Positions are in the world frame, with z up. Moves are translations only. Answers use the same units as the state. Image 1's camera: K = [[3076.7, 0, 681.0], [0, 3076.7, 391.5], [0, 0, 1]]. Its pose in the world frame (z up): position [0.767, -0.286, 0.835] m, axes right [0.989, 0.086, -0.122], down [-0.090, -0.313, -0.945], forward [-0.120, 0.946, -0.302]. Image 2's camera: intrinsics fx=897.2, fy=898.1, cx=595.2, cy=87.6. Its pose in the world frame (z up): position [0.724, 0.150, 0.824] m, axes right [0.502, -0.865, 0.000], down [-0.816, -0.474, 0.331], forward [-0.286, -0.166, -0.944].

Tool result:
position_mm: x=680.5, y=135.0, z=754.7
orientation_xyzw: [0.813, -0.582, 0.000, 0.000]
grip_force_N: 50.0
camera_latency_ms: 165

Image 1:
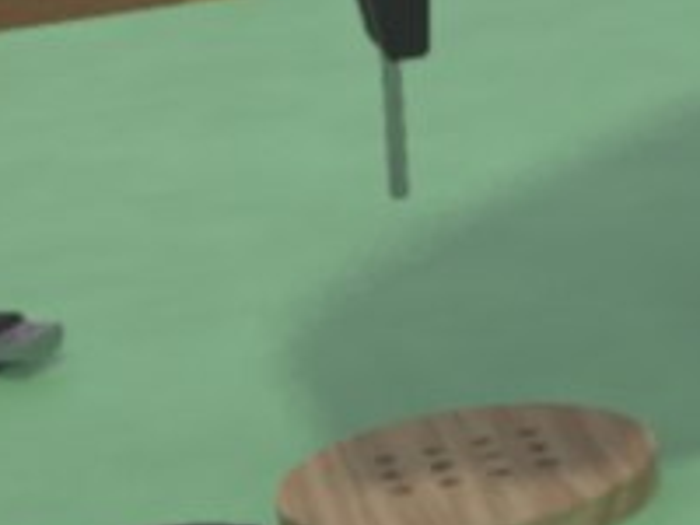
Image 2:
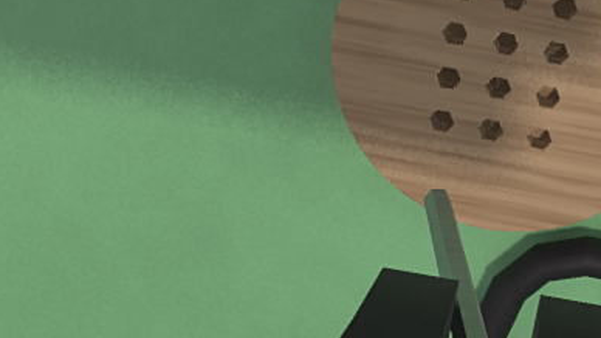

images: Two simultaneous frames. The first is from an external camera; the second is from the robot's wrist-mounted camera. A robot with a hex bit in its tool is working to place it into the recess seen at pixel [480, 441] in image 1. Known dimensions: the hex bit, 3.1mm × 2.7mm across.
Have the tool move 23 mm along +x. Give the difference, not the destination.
x=23.0, y=0.0, z=0.0
